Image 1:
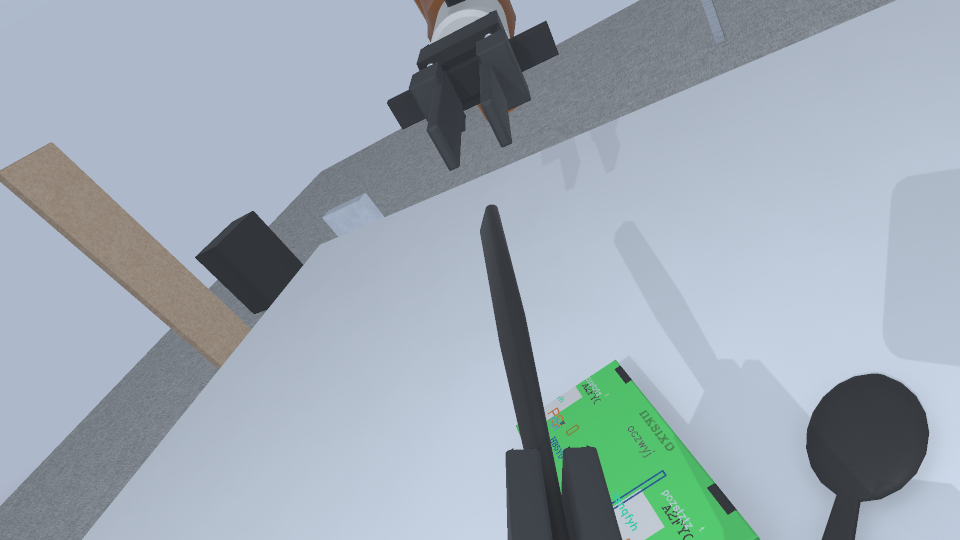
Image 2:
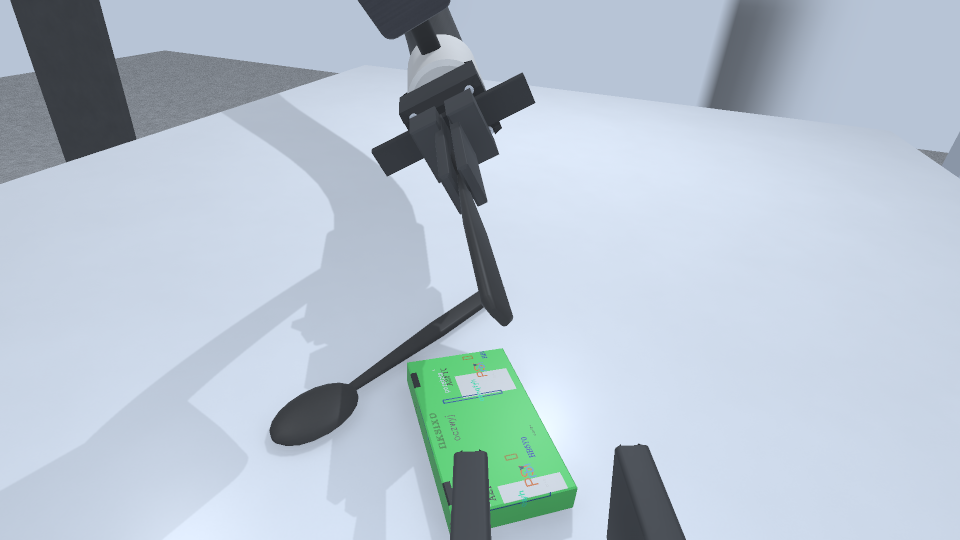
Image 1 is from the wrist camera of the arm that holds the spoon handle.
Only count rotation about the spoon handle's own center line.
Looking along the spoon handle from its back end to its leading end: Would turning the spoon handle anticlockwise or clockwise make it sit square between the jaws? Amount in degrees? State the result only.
anticlockwise, 14.9 deg

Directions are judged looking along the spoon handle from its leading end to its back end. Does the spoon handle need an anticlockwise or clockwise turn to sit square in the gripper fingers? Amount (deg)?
clockwise, 14.9 deg

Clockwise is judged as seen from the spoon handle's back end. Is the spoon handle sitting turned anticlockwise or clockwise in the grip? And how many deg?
clockwise, 14.9 deg

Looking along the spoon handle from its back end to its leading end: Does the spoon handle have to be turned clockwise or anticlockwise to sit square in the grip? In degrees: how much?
anticlockwise, 14.9 deg
